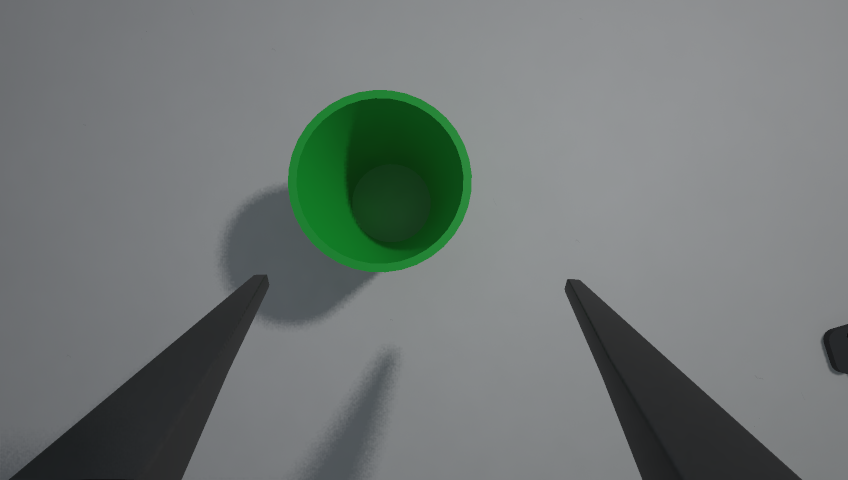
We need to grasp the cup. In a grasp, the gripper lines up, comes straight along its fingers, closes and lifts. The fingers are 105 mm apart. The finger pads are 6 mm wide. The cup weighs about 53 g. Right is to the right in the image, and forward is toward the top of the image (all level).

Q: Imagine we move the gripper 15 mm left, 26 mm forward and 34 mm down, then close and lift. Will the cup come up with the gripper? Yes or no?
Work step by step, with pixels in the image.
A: Open fingertips: [264, 214] and [504, 218]
Their height above the table: 63 mm
Way in: clear.
The fingers overlap it by 16 mm from their tips.
Width at the pads: 66 mm
Once gripped, the pads press on it about 20° from head-on.
Weight: about 53 g
Center of mass: [387, 195]
The pads can hold that.
Answer: Yes

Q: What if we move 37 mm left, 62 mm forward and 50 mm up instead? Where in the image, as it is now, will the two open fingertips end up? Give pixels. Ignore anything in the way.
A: [30, 25] and [482, 35]

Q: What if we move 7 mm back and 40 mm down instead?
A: [301, 289] and [533, 292]

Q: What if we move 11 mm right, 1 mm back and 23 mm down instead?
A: [317, 278] and [573, 282]

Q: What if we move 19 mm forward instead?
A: [270, 227] and [565, 231]
